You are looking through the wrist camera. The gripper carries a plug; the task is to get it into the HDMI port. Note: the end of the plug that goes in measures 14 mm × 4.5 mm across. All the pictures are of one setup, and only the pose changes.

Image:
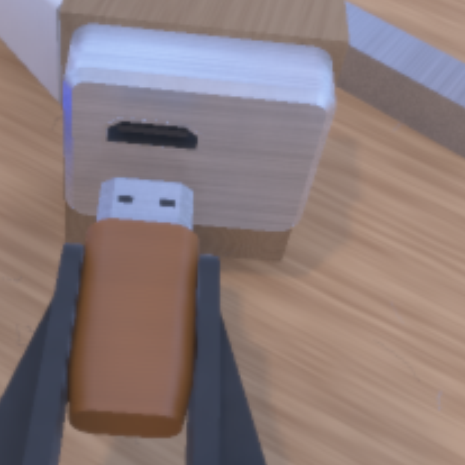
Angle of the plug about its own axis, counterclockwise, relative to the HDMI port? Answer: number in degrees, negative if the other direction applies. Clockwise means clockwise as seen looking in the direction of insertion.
0.0

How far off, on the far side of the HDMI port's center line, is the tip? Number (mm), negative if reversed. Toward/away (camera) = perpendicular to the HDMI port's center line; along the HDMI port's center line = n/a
0.0

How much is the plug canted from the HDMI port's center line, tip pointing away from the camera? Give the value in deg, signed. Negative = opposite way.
0.0
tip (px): (147, 188)
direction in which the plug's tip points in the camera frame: [0.03, -0.77, 0.64]
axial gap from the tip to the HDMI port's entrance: 11.1 mm

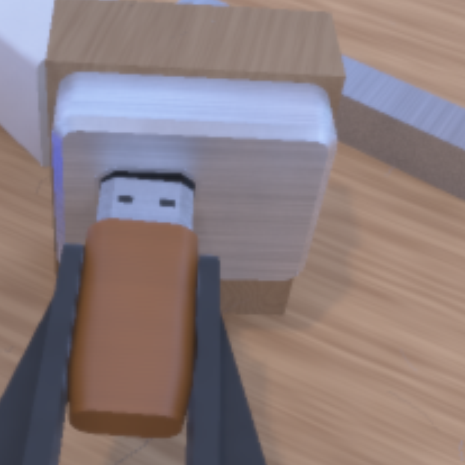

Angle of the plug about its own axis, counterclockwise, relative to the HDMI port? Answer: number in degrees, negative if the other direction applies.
-1.0

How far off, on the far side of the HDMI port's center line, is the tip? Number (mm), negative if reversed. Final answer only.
0.0

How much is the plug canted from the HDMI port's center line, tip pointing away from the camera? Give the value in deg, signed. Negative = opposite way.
-4.9
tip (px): (147, 188)
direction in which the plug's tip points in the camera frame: [0.03, -0.77, 0.64]
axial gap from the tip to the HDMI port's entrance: 0.9 mm

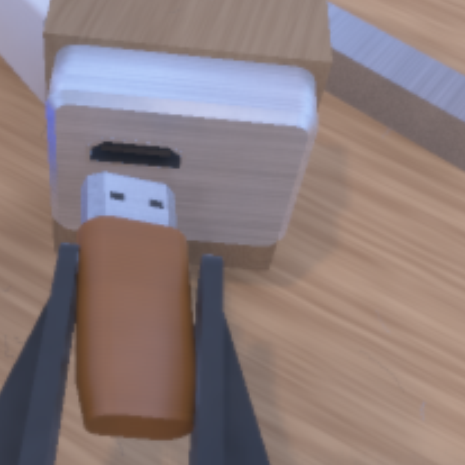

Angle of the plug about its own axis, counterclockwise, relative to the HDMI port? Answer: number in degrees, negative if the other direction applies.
-18.5

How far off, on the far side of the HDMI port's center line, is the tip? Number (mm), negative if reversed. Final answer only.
-3.5

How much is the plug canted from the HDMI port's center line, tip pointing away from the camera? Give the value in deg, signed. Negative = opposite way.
-0.6
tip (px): (130, 185)
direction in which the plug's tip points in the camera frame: [-0.08, -0.80, 0.60]
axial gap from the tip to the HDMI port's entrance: 9.2 mm

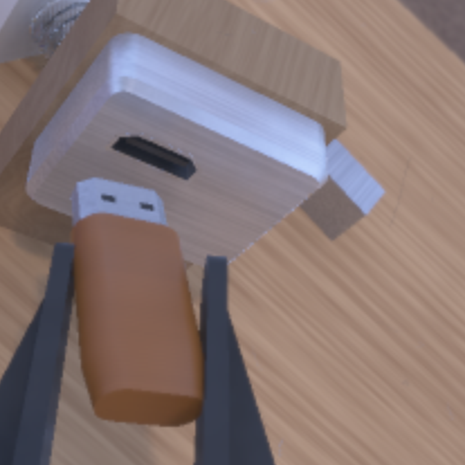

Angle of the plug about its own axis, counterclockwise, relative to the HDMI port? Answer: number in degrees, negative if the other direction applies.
6.3

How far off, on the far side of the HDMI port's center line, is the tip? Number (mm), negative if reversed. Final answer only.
-2.6

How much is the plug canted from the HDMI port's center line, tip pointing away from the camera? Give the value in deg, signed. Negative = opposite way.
7.8
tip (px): (119, 193)
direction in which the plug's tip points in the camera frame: [-0.17, -0.68, 0.71]
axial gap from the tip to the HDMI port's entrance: 10.6 mm

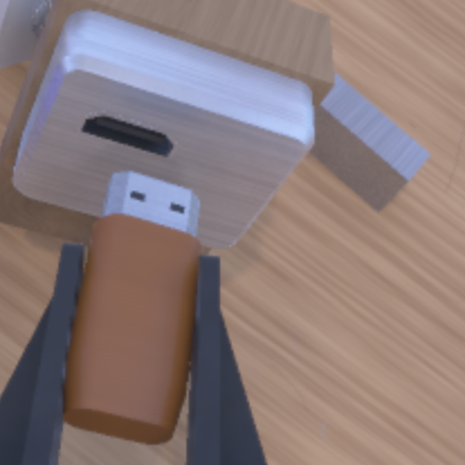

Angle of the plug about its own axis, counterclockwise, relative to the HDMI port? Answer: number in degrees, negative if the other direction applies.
1.0

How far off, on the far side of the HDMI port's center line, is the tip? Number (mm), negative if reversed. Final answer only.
0.8

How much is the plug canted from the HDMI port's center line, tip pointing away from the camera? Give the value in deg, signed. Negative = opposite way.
-1.6
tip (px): (156, 187)
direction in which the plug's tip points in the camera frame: [0.09, -0.78, 0.61]
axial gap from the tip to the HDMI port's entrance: 9.4 mm

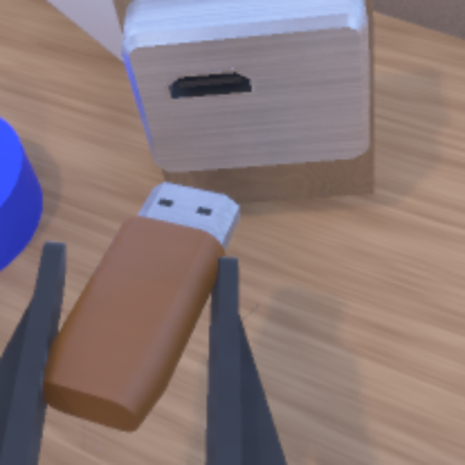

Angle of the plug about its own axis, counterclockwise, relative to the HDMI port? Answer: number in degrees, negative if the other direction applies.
-3.2

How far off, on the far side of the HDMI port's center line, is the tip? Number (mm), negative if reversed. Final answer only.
-4.2

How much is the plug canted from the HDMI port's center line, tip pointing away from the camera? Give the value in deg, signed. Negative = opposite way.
3.7
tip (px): (196, 197)
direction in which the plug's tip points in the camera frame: [0.35, -0.67, 0.65]
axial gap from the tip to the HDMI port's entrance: 29.2 mm

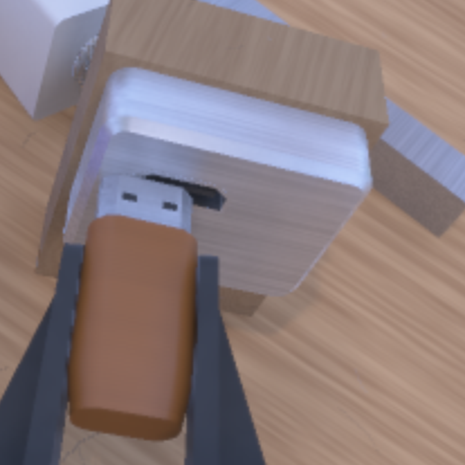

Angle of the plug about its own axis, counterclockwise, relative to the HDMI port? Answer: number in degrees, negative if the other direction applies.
-0.6

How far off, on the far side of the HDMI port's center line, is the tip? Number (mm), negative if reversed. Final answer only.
-0.3

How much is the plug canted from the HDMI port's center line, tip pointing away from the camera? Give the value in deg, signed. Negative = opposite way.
0.0
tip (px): (147, 188)
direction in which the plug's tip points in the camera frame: [0.03, -0.77, 0.64]
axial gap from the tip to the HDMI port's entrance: 0.2 mm

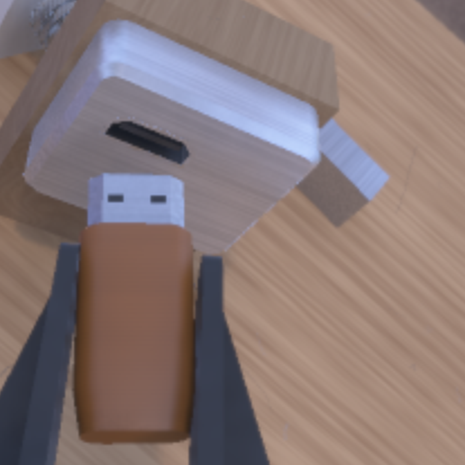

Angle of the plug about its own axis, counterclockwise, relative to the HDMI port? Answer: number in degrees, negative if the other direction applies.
24.3

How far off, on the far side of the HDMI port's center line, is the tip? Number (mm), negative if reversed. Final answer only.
-6.3

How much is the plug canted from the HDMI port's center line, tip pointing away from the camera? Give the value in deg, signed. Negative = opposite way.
-9.1
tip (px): (136, 181)
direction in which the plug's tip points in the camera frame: [-0.04, -0.86, 0.50]
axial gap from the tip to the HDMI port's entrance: 14.1 mm
